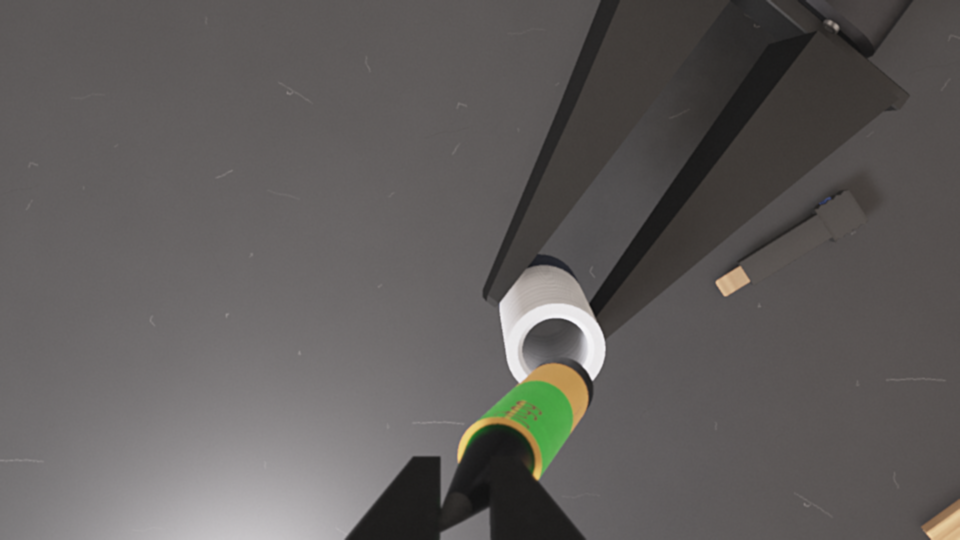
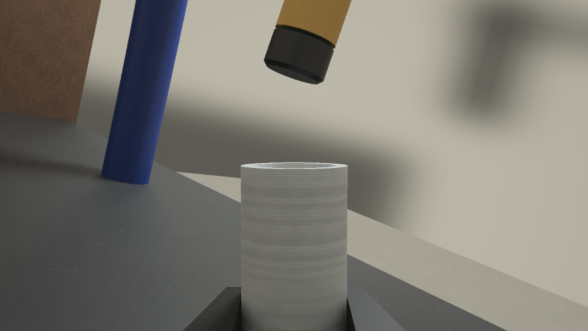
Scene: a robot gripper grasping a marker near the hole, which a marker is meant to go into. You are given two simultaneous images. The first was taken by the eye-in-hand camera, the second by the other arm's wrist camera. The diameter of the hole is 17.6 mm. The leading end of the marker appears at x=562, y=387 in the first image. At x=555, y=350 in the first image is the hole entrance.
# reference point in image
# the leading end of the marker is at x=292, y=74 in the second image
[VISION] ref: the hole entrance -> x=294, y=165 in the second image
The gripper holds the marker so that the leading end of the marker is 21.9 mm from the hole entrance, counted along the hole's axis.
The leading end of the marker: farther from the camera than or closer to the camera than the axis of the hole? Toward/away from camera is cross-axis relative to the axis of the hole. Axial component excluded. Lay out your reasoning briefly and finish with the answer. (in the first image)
The first image: leading end at x=562, y=387, hole at x=555, y=350
The second image: leading end at x=292, y=74, hole at x=294, y=165
Let g be the gap along the axis, d the offset away from the first image's camera, and s the offset to the right in the first image
s ≈ -1.1 mm
In the first image it looks 8.9 mm out along the axis: 0.35 g + 0.94 d + 0.01 s = 8.9
In the second image it looks 21.9 mm out along the axis: 1.0 g + 0.04 d - 0.05 s = 21.9
Solving: g = 21.8 mm, d = 1.4 mm
Final answer: Farther
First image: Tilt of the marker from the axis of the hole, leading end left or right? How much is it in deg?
Right, 13°
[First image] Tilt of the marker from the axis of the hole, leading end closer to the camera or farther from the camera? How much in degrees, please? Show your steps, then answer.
Leading end at x=562, y=387
50 mm back along its center line: x=514, y=442
If it were straight, that would be at x=591, y=486
The difference has a component of 56.5 px closer to the camera
At about 4.82 px/mm, that's 56.5 / 4.82 = 11.7 mm
Its rear end leans asin(11.7 / 50) = 14° that way, so its leading end points farther from the camera
Final answer: Farther, 14°
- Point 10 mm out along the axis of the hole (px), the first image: x=559, y=364
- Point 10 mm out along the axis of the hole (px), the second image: x=294, y=123
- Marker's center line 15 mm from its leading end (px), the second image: x=312, y=16
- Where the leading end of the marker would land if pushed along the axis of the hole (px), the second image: x=292, y=165
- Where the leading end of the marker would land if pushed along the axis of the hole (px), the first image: x=553, y=356
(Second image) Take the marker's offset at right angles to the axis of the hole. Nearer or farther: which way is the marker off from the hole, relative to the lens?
Farther
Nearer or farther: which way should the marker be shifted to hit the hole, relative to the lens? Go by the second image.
Nearer
